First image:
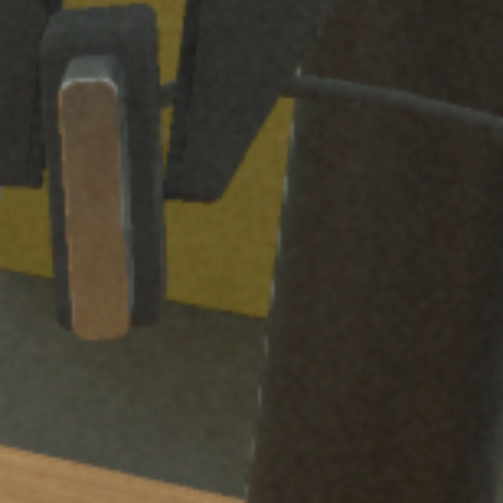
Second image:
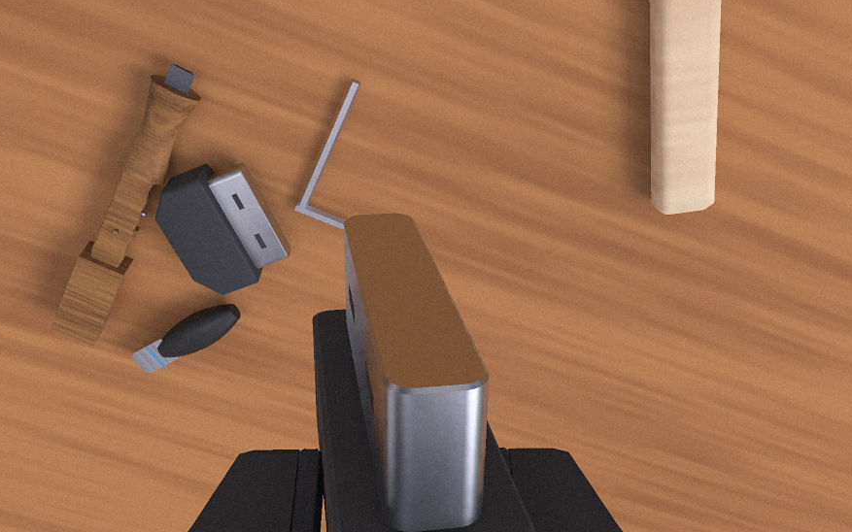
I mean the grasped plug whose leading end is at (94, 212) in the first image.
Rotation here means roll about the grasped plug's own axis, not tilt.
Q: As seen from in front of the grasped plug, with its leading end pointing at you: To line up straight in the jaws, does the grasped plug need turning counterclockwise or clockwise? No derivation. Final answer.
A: clockwise

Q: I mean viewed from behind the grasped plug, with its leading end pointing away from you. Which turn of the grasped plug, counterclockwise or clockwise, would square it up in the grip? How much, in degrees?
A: 9° counterclockwise
